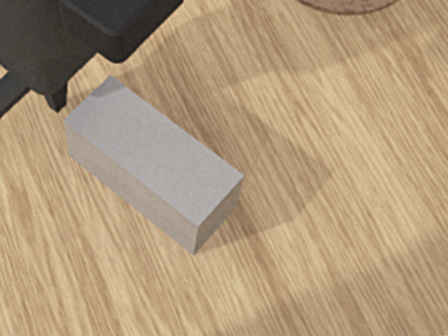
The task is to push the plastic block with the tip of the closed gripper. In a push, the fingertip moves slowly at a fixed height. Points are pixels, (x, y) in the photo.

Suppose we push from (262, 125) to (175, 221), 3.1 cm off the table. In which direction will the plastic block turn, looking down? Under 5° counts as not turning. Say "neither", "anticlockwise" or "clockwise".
clockwise
